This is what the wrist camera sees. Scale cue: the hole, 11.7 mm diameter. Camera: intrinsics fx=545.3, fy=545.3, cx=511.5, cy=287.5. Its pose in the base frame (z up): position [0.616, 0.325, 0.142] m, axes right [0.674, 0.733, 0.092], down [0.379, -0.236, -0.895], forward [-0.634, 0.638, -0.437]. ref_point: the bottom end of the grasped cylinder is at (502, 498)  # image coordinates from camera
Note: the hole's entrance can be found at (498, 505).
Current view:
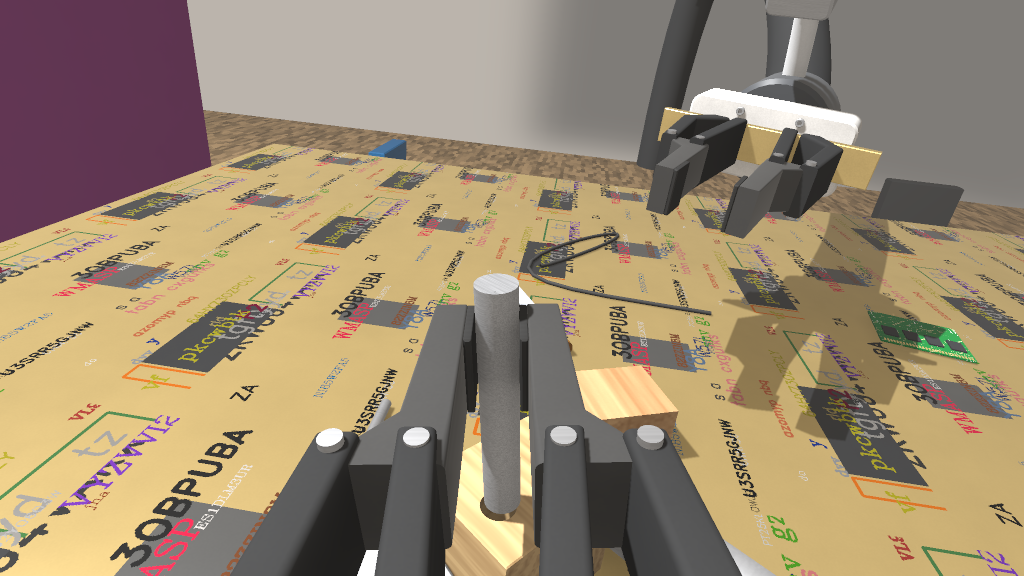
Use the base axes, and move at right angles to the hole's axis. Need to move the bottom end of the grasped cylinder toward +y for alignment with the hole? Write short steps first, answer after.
Move to the right ≈ -1.0 mm, along [0.73, 0.69, 0.00]
Move away from the viewer ≈ 0.0 mm, along [-0.69, 0.73, 0.00]
y: -1.0 × 0.69 + 0.0 × 0.73 = -0.7 mm
Answer: No

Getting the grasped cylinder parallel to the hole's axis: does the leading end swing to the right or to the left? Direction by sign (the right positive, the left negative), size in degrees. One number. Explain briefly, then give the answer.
Leading end at (502, 498)
50 mm back along its center line: (498, 368)
If it were straight, that would be at (517, 366)
The difference has a component of 18.7 px to the left
At about 3.67 px/mm, that's 18.7 / 3.67 = 5.1 mm
Its upper end leans asin(5.1 / 50) = 6° that way, so its leading end points to the right
Answer: -6

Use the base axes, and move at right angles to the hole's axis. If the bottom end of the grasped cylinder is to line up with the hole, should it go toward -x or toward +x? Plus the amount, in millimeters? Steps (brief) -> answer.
Move to the right ≈ -1.0 mm, along [0.73, 0.69, 0.00]
Move away from the viewer ≈ 0.0 mm, along [-0.69, 0.73, 0.00]
x: -1.0 × 0.73 + 0.0 × -0.69 = -0.7 mm
Answer: 0.7 mm -x

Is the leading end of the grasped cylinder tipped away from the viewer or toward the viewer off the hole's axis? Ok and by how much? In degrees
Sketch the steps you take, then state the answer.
Leading end at (502, 498)
50 mm back along its center line: (498, 368)
If it were straight, that would be at (517, 366)
The difference has a component of 3.5 px toward the viewer
At about 2.09 px/mm, that's 3.5 / 2.09 = 1.7 mm
Its upper end leans asin(1.7 / 50) = 2° that way, so its leading end points away from the viewer
Answer: 2° away

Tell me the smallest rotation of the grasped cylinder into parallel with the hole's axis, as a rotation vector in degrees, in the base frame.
[-5, 3, 0]

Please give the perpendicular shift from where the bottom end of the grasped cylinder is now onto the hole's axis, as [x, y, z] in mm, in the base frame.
[-0.7, -0.7, 0.0]
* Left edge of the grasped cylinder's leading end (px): (484, 498)
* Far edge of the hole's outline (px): (499, 491)
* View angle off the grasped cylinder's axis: 41°
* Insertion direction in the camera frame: [-0.09, 0.89, 0.44]
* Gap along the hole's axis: 3.2 mm
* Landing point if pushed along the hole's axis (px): (501, 506)
